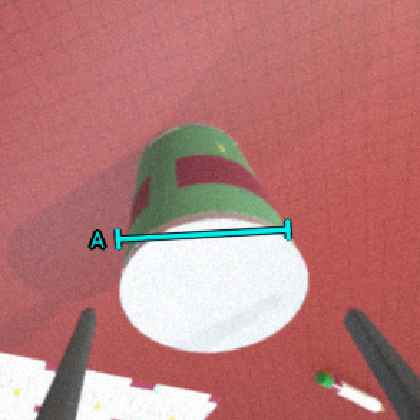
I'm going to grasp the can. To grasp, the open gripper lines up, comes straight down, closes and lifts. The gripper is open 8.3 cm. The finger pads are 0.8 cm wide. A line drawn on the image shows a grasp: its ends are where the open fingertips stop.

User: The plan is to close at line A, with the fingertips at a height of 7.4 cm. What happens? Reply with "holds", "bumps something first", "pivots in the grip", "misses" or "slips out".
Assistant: holds
